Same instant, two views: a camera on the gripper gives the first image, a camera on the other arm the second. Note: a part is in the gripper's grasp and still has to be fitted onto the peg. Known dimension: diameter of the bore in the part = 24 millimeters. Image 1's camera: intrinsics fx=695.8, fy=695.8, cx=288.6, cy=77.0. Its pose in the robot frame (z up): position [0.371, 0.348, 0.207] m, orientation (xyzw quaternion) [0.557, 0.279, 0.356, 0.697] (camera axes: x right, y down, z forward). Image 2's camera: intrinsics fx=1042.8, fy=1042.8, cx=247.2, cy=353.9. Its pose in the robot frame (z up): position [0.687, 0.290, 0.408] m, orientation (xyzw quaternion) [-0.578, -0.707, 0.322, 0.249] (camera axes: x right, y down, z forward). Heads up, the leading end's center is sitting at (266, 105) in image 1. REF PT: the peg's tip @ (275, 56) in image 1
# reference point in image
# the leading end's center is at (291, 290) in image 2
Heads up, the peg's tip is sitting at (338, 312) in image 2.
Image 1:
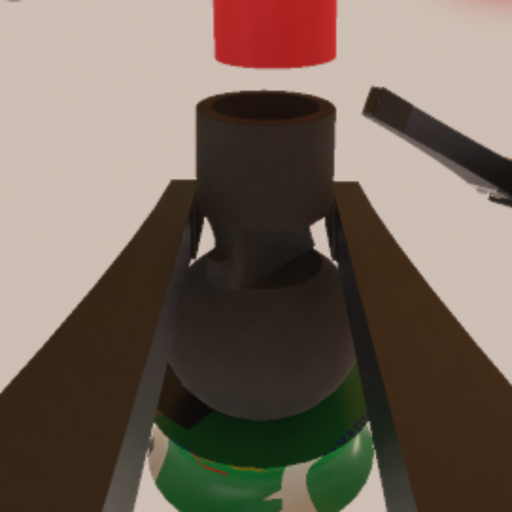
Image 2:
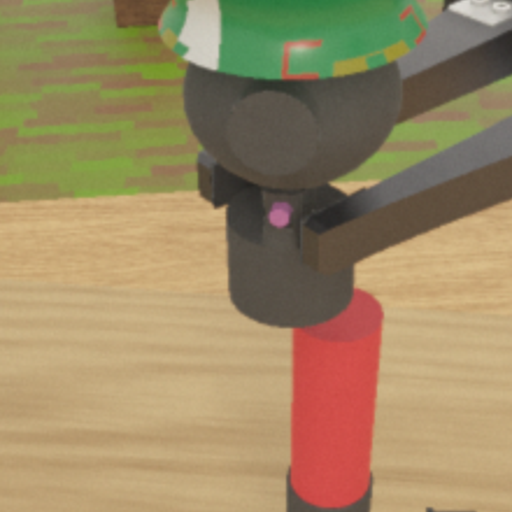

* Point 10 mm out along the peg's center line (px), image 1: (276, 105)
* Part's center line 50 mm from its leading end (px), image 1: (263, 311)
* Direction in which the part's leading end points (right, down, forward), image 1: [0.02, -0.98, -0.21]
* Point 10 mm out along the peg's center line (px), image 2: (339, 282)
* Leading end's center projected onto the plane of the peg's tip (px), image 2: (290, 332)
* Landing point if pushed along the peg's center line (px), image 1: (265, 43)
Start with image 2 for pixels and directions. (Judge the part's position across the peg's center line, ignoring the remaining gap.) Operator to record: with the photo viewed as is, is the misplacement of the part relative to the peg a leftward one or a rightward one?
Leftward
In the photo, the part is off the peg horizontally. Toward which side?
The left side
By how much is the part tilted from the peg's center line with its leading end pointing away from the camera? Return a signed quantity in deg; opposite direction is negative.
-2
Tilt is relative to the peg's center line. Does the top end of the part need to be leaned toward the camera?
Yes
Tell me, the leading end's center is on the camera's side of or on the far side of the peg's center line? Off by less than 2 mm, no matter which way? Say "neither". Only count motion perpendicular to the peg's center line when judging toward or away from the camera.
Camera's side
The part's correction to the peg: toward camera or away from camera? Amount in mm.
Away from camera, 8.7 mm.
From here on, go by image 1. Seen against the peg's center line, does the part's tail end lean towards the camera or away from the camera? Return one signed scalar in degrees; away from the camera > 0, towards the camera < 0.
-1
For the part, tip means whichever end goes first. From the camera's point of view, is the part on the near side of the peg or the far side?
The far side.
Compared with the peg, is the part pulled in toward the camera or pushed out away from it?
Pushed out
